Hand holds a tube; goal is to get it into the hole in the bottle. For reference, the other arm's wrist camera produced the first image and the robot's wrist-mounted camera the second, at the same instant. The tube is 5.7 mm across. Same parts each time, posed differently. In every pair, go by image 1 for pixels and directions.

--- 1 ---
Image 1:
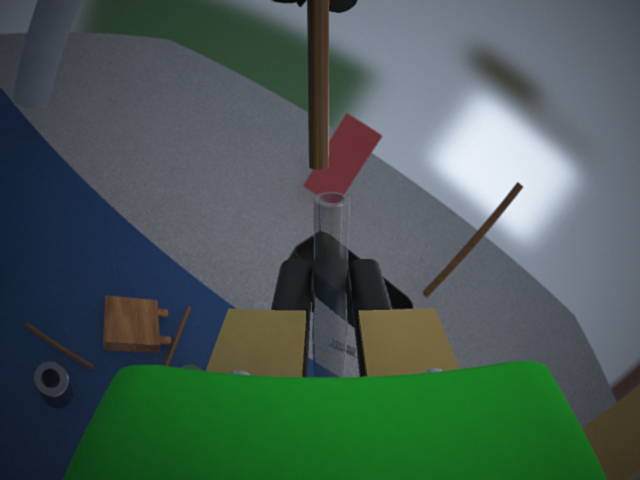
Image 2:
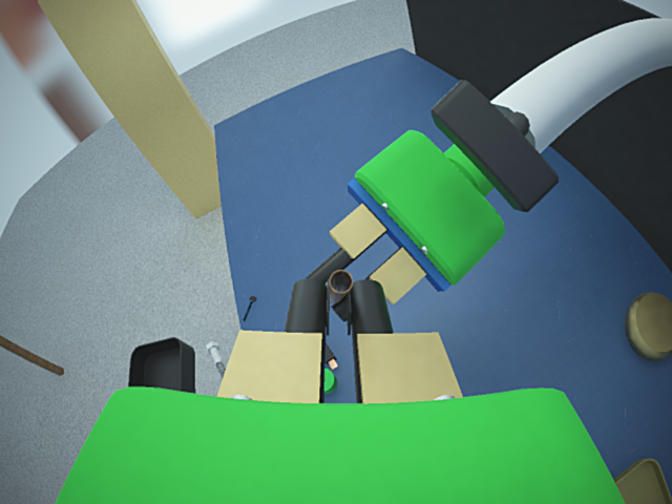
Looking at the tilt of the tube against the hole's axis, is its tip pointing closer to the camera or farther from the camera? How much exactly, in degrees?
0 degrees
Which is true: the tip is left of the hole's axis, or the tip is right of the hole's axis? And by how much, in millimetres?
left, 3.8 mm
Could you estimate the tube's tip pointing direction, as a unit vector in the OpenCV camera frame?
[0.00, 0.87, 0.50]
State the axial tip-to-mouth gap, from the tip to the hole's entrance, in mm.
8.7 mm

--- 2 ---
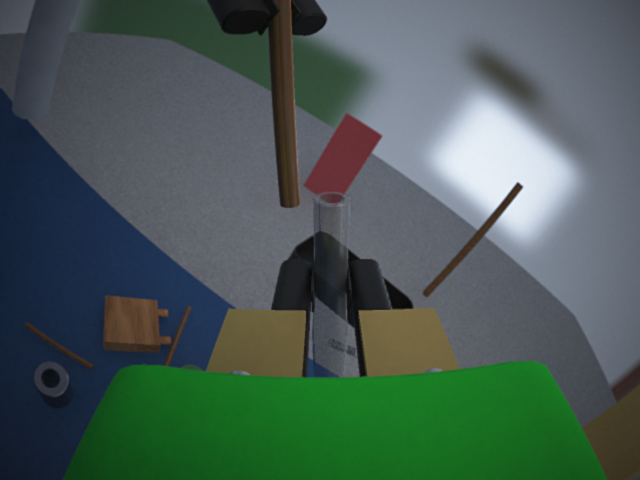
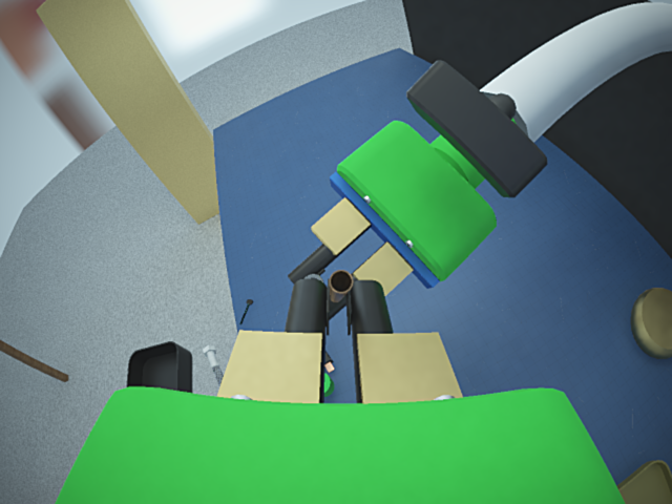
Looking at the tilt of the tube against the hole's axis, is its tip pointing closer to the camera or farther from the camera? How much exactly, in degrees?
0 degrees
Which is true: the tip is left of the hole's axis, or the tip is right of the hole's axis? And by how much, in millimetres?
left, 11.9 mm
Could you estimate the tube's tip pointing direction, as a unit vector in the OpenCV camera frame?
[0.02, 0.86, 0.51]
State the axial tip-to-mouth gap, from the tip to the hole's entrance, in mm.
0.2 mm
